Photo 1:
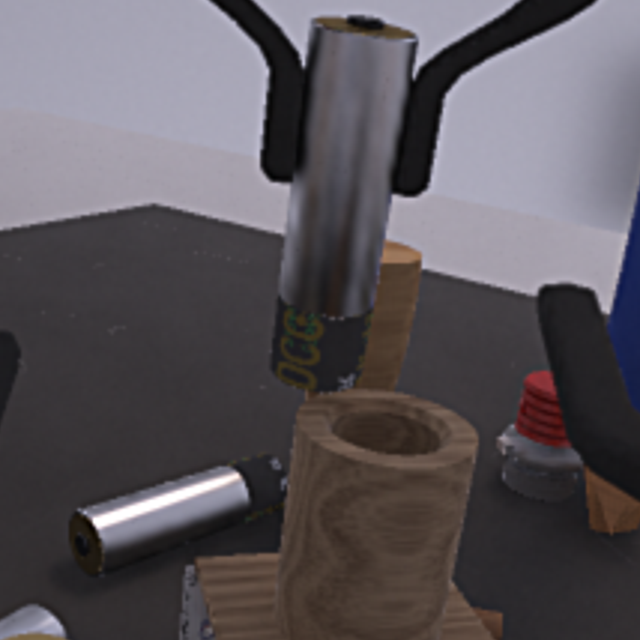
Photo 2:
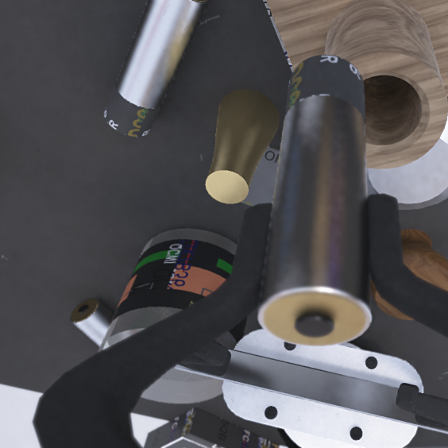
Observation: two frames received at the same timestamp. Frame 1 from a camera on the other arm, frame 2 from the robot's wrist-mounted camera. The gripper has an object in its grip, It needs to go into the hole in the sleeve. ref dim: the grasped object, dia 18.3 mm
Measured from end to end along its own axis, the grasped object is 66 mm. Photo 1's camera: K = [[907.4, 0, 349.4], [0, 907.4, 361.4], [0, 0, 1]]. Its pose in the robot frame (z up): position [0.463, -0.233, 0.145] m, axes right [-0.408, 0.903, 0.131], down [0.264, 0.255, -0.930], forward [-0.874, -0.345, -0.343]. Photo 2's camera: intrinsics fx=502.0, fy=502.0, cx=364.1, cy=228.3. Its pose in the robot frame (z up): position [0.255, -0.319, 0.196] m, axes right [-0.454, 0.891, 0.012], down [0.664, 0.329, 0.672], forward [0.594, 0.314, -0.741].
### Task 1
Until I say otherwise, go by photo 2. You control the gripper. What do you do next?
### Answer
Tilt the object's rear end 7.4° to the near side, pivoting on its leading end. Move the object 14 mm right and 11 mm to the far side. Then guide it straight in.
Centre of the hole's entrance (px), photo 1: [387, 425]
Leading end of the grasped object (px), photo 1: [315, 370]
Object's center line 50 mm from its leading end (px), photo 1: [352, 117]
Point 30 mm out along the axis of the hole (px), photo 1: [412, 273]
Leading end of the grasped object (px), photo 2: [326, 87]
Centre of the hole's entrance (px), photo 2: [383, 115]
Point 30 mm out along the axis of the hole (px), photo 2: [388, 183]
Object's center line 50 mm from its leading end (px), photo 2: [318, 248]
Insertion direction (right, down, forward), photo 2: [-0.01, -0.67, 0.74]
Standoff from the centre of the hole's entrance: 5 mm
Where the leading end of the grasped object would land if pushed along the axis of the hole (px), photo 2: [327, 77]
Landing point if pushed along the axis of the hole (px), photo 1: [312, 395]
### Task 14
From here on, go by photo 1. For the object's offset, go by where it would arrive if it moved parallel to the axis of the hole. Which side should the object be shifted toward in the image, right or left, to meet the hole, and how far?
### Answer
Right, 15 mm
